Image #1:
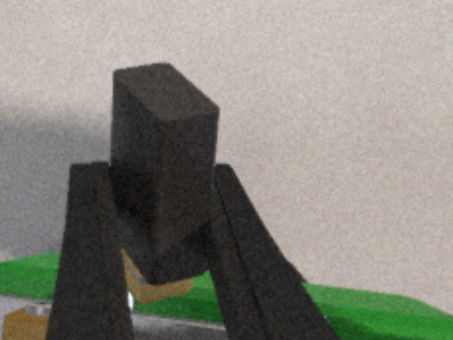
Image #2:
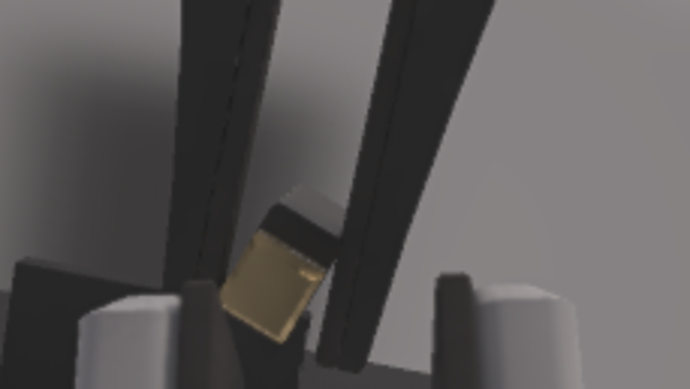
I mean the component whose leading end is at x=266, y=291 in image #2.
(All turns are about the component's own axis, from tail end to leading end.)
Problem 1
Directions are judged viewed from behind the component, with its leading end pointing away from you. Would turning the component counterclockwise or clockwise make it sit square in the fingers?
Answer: Clockwise

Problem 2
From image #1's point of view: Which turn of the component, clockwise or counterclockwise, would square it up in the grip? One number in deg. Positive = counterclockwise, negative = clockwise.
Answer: -19
